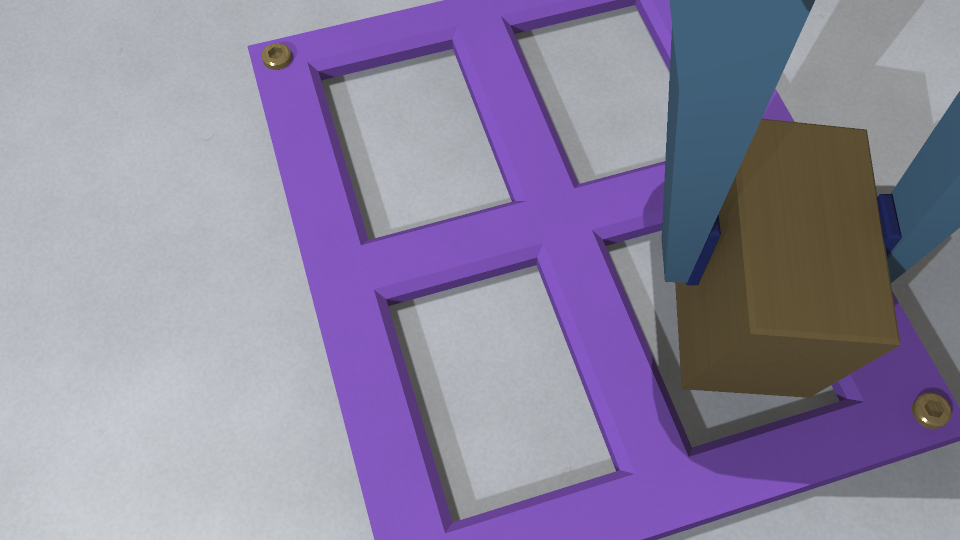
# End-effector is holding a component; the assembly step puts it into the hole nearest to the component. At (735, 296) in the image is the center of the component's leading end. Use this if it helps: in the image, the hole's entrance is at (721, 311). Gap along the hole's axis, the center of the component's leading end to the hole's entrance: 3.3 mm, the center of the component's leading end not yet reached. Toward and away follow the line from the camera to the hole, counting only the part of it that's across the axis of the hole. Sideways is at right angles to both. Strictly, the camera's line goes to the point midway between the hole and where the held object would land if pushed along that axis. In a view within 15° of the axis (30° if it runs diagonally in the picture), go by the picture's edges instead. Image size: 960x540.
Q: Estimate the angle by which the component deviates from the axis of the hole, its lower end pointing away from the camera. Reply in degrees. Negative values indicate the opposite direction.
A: 0
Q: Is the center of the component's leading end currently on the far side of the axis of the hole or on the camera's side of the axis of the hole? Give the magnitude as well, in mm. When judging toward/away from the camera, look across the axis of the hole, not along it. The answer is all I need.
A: Far side, 2.4 mm
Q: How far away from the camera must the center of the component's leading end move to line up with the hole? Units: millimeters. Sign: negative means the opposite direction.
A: -2.4
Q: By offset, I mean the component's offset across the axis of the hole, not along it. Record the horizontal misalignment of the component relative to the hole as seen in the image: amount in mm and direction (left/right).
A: 0.9 mm right
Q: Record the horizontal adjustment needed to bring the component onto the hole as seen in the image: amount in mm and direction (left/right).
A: 0.9 mm left
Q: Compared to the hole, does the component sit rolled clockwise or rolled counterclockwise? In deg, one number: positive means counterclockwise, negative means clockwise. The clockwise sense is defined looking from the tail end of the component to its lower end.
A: -18
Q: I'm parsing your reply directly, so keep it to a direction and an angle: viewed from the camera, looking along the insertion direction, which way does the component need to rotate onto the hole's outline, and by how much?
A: counterclockwise 18°
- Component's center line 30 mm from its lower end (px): (810, 226)
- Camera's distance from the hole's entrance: 18.5 cm
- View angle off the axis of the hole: 29°
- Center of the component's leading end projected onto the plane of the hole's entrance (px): (731, 304)
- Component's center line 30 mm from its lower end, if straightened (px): (780, 211)
